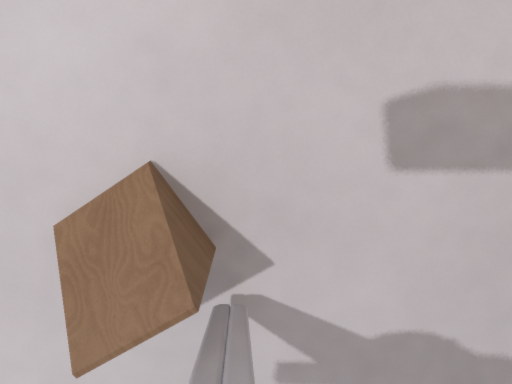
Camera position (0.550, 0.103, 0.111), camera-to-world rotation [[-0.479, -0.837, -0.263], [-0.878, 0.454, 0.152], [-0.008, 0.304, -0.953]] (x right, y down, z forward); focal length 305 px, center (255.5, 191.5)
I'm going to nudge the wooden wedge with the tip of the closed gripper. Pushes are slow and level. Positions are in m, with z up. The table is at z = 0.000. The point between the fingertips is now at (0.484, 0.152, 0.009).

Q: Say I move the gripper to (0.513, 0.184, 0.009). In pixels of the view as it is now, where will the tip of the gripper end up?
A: (121, 287)

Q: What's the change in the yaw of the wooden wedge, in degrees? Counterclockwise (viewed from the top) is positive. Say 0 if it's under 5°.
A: -26
